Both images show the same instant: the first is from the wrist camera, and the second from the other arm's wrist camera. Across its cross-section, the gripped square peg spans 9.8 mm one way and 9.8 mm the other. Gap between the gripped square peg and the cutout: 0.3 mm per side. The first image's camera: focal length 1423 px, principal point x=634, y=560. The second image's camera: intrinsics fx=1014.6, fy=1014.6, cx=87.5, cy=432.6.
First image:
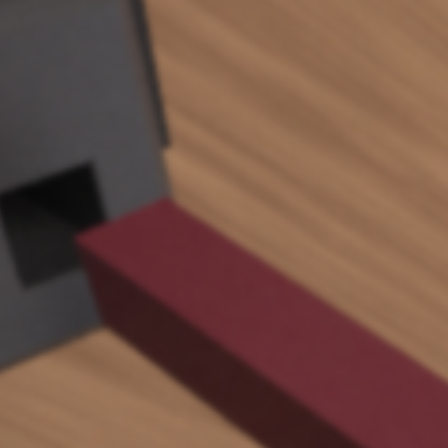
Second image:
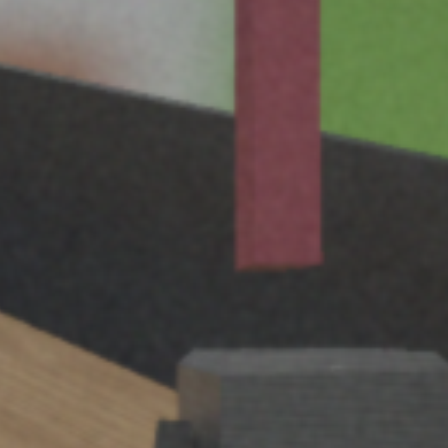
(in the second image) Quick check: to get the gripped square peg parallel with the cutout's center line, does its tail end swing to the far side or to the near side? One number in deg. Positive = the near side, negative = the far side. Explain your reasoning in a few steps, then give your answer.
If it were straight, the gripped square peg would be seen about 93° from end-on
It's seen about 95° from end-on
Its tail end leans 95 - 93 = 2° to the far side, so its tip points to the near side
=> 2

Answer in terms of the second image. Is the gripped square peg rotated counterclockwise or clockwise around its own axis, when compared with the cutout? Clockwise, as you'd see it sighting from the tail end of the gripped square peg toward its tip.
counterclockwise

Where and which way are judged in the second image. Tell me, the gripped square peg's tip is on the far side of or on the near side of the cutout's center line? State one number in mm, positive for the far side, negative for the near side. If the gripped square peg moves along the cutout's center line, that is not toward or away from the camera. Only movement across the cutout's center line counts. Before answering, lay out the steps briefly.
The second image: tip at x=277, y=266, cutout at x=284, y=350
The first image: tip at x=134, y=261, cutout at x=58, y=227
Let g be the gap along the axis, d the offset away from the second image's camera, and s the offset to the right in the second image
s ≈ -1.0 mm
In the second image it looks 12.4 mm out along the axis: 1.0 g + 0.03 d = 12.4
In the first image it looks -1.3 mm across the axis (down is positive): 0.79 d + 0.61 s = -1.3
Solving: g = 12.4 mm, d = -0.9 mm
=> -0.9

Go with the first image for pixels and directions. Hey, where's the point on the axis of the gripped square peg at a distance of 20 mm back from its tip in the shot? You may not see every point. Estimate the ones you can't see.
x=258, y=349

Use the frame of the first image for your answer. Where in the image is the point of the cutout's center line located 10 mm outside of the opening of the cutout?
x=110, y=262

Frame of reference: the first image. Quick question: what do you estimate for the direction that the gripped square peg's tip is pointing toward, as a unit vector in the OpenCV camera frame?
[-0.72, -0.49, 0.49]

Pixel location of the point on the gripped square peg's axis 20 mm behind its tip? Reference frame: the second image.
x=276, y=129

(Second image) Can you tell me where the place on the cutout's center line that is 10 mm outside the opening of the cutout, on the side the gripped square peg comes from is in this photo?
x=284, y=283

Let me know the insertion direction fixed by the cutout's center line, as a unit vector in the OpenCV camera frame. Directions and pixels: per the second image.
[0.01, 0.99, 0.11]

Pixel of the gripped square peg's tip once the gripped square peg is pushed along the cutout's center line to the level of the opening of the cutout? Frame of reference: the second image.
x=277, y=350

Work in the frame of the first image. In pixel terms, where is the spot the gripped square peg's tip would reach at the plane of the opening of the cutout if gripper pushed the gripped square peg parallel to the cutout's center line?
x=68, y=218
